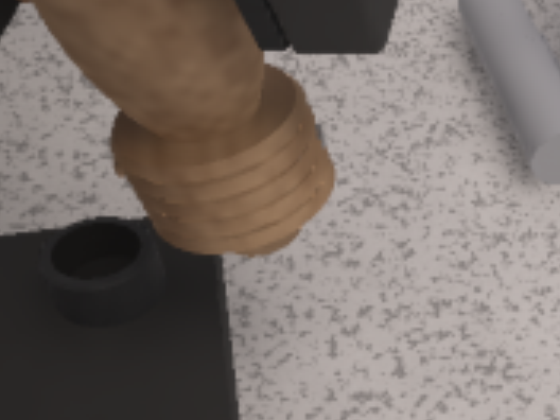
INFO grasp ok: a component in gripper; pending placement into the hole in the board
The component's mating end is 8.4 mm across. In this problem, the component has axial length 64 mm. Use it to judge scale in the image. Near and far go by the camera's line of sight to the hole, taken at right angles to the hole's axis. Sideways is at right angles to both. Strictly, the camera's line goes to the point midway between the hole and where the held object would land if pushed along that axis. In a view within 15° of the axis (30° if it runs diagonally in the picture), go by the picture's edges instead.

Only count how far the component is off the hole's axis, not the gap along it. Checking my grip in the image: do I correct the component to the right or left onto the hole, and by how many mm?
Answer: Left, 16 mm
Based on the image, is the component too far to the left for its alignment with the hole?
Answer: No
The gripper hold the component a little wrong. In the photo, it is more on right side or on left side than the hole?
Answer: Right side
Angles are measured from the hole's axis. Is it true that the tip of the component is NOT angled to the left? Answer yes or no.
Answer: yes
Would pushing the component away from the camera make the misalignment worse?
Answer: No
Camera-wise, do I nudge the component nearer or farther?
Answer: farther
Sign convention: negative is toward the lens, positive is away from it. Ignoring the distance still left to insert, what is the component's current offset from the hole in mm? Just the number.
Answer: -14
